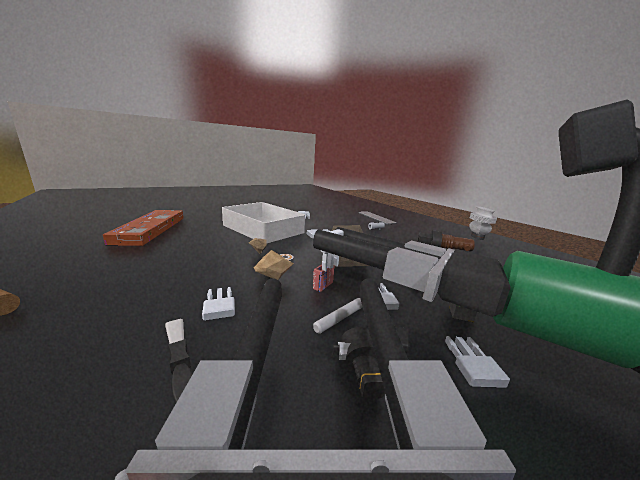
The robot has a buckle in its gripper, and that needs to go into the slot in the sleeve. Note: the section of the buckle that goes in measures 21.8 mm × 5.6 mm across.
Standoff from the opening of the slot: 0.5 mm
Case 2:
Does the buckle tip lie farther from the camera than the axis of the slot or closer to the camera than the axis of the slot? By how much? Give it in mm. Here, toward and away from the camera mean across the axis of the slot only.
Unclear from this view: somewhere between 10.0 mm closer and 1.0 mm farther. A closer look or another angle would help.
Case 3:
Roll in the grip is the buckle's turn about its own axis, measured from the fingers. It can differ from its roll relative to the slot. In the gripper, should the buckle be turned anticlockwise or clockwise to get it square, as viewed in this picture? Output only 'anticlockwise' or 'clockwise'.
anticlockwise
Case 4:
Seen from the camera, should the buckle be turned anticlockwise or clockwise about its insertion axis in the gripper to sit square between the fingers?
Anticlockwise
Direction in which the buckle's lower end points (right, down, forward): [-0.06, 0.93, 0.36]
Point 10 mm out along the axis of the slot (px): (325, 257)
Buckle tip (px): (330, 267)
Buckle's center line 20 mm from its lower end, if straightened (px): (331, 250)
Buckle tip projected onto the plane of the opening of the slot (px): (330, 267)
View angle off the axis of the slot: 64.3°
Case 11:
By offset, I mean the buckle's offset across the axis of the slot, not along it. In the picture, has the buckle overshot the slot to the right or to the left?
It has overshot to the right.
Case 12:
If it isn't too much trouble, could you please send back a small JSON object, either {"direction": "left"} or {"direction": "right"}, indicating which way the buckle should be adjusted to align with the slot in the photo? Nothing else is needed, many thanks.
{"direction": "left"}
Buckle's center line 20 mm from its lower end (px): (331, 250)
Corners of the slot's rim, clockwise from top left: (316, 269), (327, 262), (332, 263), (321, 270)
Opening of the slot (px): (324, 266)
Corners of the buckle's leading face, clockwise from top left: (321, 269), (334, 264), (338, 265), (325, 271)
